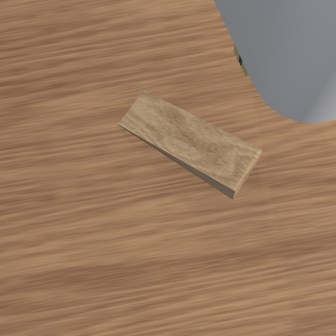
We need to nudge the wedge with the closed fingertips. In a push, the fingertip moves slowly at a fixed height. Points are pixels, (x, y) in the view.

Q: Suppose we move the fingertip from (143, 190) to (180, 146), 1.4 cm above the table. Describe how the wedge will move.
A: It slides, and turns clockwise by about 20° (seen from above).
